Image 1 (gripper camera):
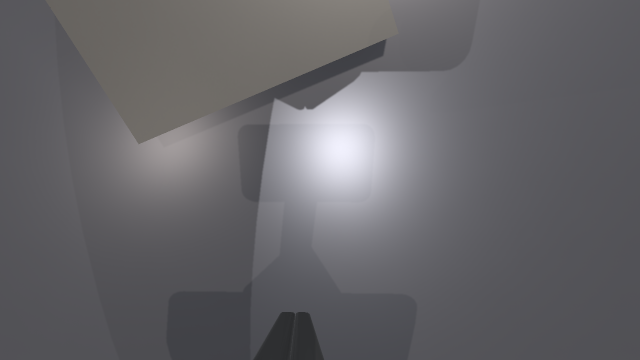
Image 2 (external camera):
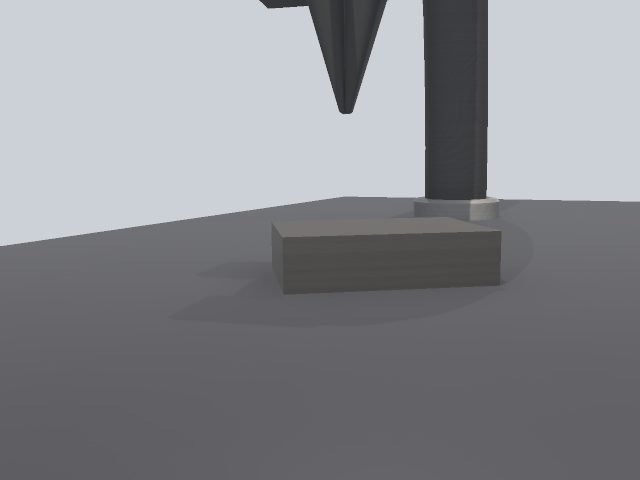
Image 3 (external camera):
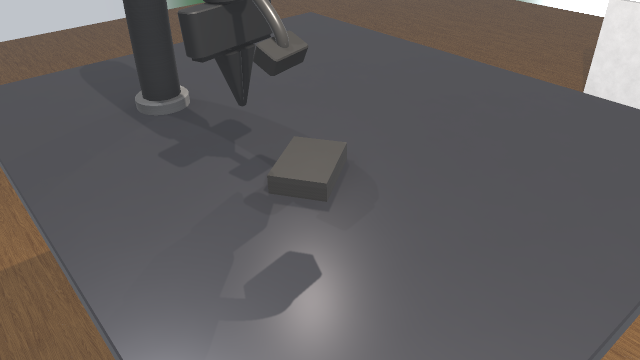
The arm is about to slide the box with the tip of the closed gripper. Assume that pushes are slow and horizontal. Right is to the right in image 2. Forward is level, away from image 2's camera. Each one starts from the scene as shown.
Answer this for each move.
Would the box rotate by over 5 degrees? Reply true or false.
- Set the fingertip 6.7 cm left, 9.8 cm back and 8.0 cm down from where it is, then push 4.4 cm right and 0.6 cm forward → false
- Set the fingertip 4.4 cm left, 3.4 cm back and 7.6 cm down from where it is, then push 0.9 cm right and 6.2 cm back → true
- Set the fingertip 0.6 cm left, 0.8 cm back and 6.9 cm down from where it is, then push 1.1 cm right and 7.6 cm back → true
